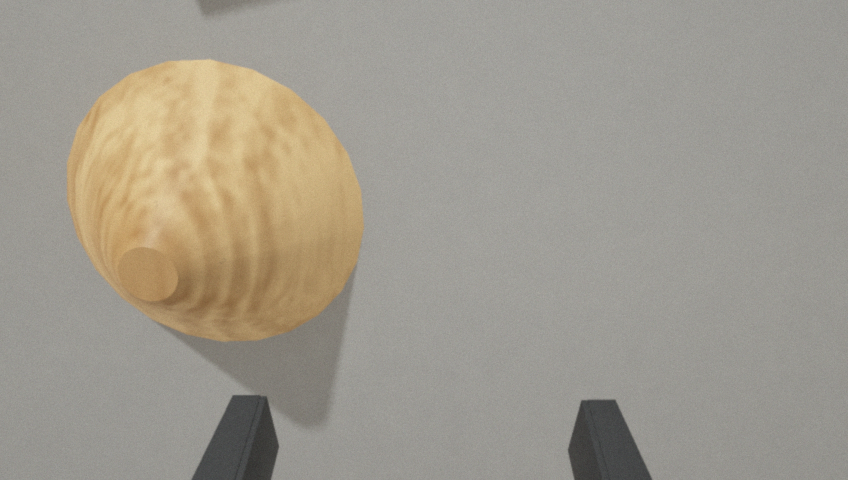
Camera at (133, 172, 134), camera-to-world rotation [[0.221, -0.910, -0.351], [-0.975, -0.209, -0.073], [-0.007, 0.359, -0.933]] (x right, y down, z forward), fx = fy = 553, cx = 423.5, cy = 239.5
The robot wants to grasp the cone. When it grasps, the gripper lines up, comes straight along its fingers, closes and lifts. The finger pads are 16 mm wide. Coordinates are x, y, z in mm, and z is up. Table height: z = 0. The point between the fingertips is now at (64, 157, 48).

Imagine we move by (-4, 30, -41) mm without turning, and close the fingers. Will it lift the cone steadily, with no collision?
No.

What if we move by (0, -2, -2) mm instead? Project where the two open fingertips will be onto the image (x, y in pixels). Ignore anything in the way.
(286, 417) and (581, 421)

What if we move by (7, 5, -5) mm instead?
(258, 371) and (552, 375)

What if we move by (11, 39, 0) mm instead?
(63, 330) and (384, 334)
